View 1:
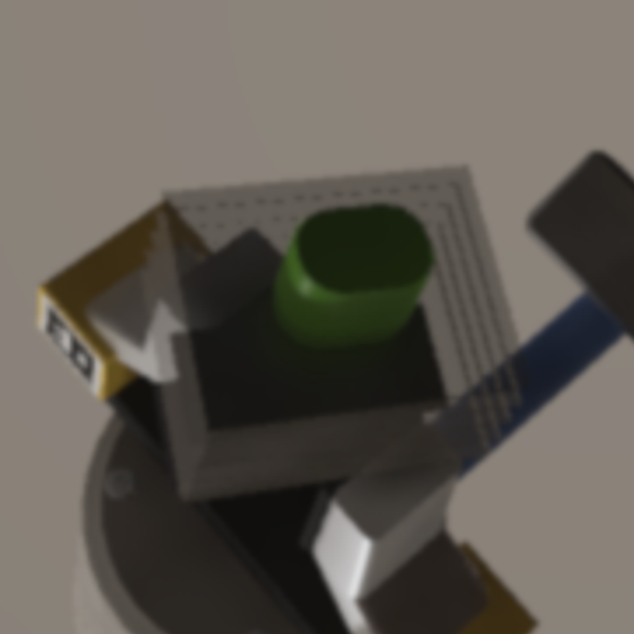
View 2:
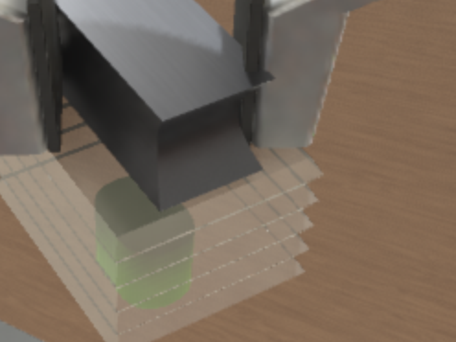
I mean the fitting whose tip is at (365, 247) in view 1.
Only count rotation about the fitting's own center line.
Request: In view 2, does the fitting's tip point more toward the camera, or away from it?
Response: away
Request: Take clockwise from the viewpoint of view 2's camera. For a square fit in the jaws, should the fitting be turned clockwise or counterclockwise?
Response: clockwise
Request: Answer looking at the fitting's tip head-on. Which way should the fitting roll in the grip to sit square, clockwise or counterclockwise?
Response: counterclockwise
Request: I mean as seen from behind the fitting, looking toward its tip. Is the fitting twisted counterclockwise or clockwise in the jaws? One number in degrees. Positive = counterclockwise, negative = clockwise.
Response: 29
